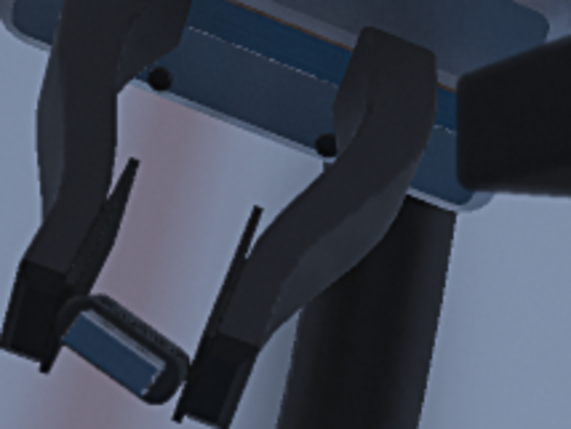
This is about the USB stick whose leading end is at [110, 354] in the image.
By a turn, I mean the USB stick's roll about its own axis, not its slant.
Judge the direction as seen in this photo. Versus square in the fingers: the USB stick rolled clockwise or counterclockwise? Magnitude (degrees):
15 degrees clockwise
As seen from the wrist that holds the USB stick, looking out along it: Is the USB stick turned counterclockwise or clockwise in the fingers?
counterclockwise
